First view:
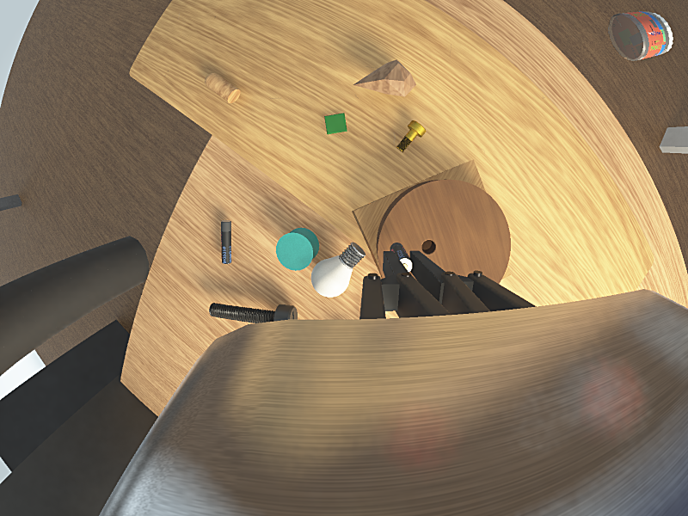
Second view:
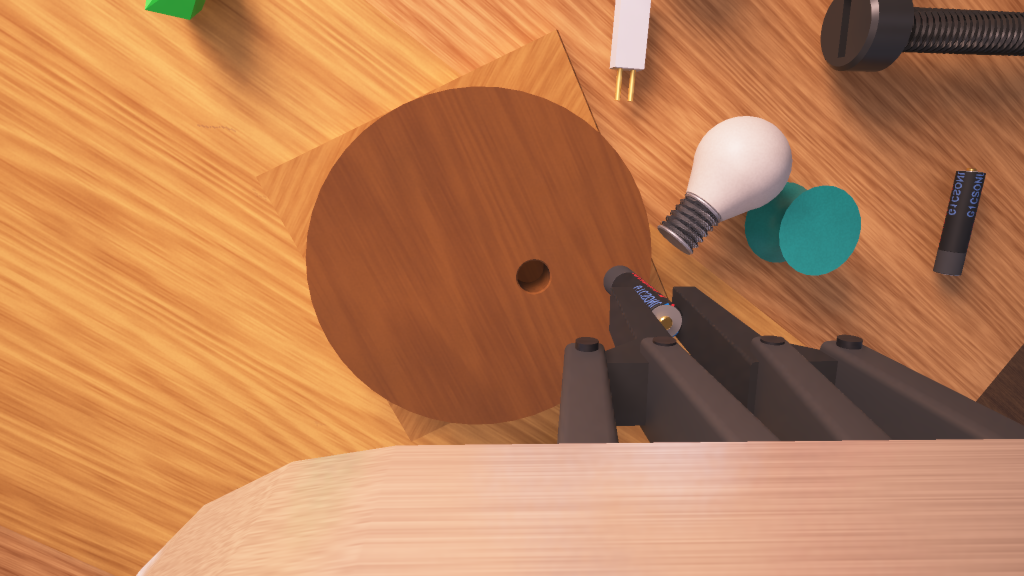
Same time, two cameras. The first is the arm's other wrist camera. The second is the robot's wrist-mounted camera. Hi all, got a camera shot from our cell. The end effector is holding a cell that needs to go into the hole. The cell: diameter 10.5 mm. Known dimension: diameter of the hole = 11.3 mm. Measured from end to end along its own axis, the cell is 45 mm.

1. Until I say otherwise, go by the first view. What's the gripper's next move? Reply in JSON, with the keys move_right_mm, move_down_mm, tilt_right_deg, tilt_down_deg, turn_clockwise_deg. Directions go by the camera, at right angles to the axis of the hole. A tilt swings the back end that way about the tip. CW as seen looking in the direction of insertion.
{"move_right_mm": 26.7, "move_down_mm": -0.2, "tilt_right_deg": 0, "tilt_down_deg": 0, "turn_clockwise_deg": 0}
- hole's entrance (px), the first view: [428, 247]
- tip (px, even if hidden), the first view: [396, 249]
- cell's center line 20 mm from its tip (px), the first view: [399, 255]
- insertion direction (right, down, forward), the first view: [0.09, -0.24, 0.97]
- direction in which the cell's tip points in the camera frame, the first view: [0.09, -0.24, 0.97]
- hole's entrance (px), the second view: [533, 276]
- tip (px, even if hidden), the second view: [618, 280]
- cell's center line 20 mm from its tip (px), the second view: [637, 297]
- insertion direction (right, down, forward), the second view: [-0.11, -0.26, 0.96]
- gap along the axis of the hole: 9 mm
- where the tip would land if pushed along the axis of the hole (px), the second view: [611, 274]
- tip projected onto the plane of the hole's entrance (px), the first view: [395, 246]
